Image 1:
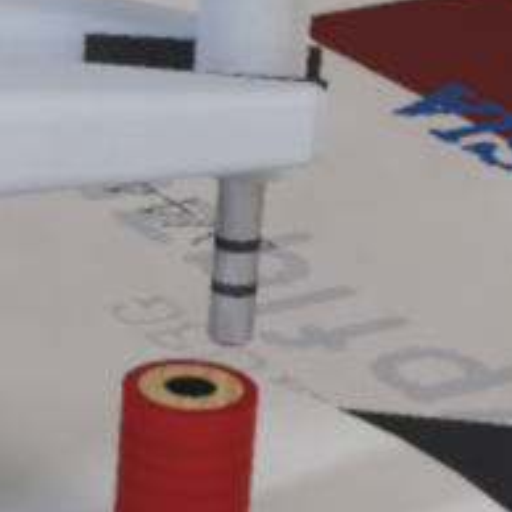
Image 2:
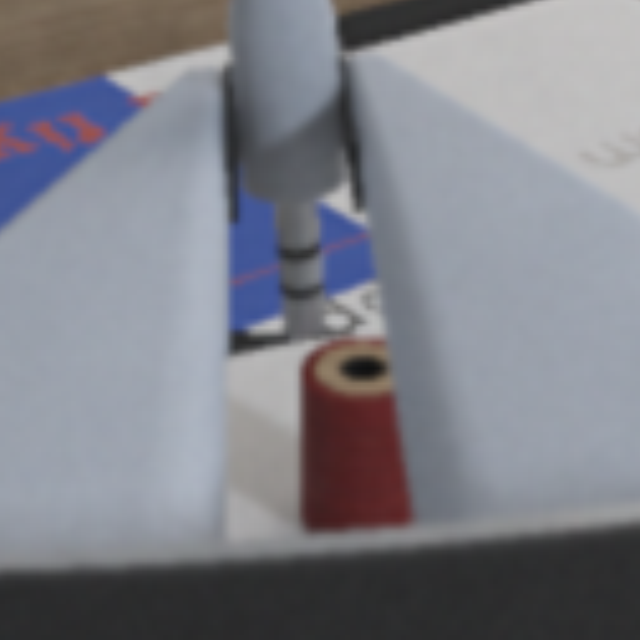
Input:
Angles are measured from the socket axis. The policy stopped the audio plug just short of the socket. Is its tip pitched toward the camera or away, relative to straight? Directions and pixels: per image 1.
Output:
Its tip is pitched toward the camera.

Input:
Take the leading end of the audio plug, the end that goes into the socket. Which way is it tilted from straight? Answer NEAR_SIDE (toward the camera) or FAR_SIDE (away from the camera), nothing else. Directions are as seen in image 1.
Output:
NEAR_SIDE

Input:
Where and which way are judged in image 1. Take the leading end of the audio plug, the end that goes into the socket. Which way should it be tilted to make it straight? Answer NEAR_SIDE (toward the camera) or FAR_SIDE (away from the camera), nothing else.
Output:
FAR_SIDE

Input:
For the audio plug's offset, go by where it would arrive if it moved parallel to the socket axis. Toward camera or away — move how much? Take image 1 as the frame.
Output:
5 mm toward the camera.

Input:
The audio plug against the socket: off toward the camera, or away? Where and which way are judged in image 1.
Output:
away

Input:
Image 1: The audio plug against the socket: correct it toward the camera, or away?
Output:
toward the camera

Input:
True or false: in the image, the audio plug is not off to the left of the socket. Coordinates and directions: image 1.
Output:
True

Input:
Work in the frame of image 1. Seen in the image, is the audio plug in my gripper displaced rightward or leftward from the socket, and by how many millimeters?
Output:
Rightward, 3 mm
